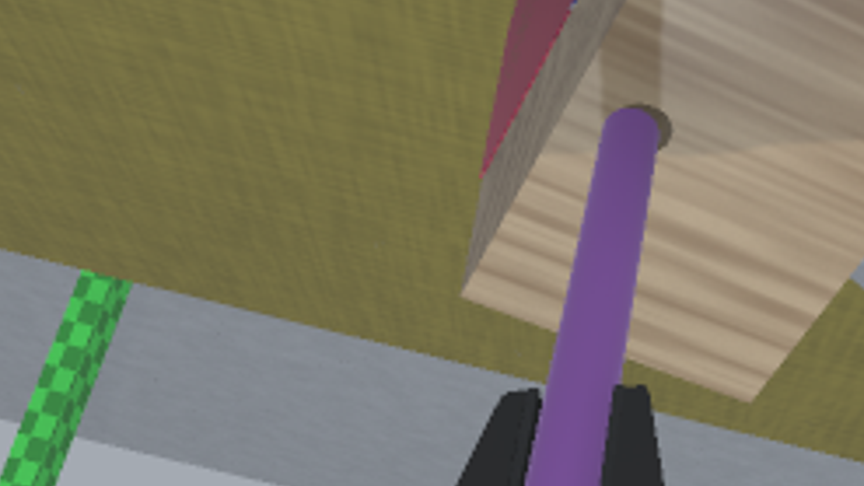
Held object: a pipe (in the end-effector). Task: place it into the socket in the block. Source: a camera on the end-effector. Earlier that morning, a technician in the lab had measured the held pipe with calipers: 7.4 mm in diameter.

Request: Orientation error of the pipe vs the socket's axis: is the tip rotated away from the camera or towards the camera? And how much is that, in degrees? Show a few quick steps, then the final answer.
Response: Tip at (630, 133)
50 mm back along its center line: (588, 360)
If it were straight, that would be at (604, 418)
The difference has a component of 51.4 px towards the camera
At about 6.42 px/mm, that's 51.4 / 6.42 = 8.0 mm
Its tail end leans asin(8.0 / 50) = 9° that way, so its tip points away from the camera
So: away, 9°
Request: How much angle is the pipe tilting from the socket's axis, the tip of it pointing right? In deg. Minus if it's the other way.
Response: 2
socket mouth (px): (641, 129)
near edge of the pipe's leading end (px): (633, 108)
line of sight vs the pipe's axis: 29°
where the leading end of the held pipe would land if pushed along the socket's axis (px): (631, 129)
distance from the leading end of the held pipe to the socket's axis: 1.3 mm
